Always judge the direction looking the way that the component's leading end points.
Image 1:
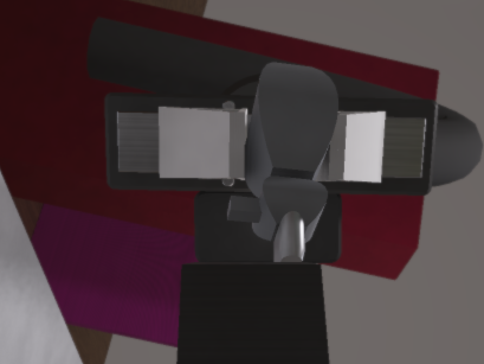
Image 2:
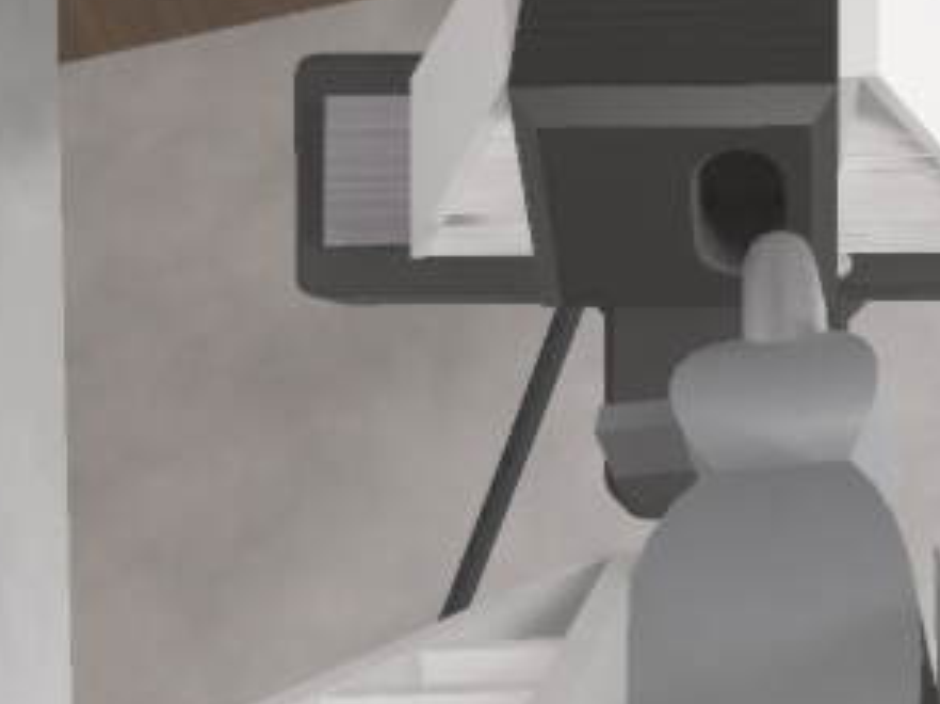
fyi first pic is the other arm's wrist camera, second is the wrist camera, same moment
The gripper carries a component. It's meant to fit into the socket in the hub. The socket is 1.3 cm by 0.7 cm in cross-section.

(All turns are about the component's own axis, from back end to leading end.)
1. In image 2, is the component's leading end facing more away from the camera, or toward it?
away
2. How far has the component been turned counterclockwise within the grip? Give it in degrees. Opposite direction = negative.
7.7
